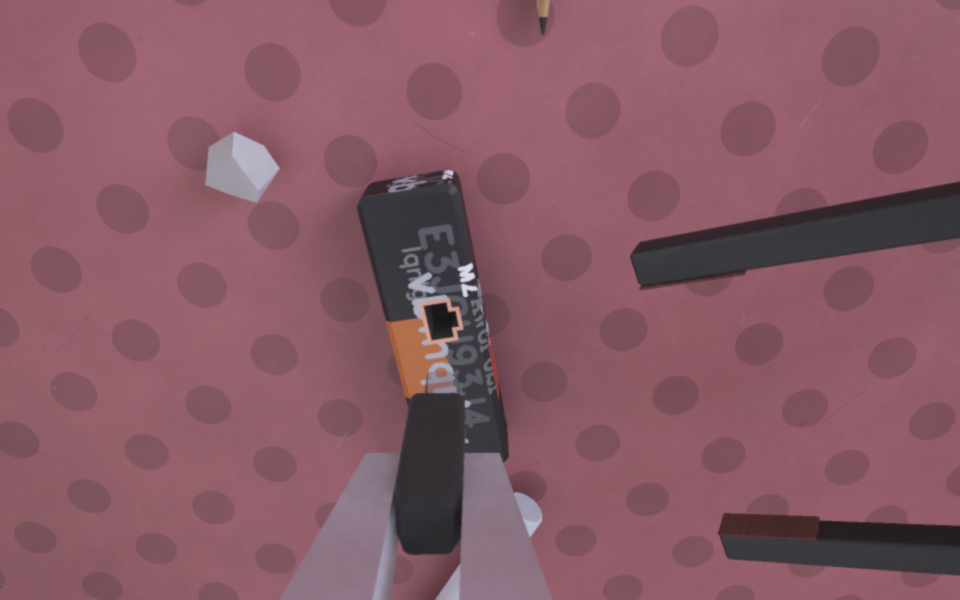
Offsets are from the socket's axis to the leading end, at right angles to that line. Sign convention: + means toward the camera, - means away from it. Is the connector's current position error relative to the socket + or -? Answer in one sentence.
The error is -.

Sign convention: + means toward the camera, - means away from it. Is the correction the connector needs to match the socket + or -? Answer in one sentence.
The correction is +.

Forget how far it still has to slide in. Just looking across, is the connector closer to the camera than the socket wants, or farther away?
farther away

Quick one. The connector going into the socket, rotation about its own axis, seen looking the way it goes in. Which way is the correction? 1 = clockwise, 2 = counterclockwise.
2

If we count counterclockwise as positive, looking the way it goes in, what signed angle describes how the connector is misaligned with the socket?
-10°

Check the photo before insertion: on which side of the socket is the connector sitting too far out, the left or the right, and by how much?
The right, 2.6 mm

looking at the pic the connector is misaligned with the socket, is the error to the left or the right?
to the right

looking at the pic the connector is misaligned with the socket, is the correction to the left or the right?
to the left

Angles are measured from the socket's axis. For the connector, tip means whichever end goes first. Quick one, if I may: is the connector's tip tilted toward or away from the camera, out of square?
Away
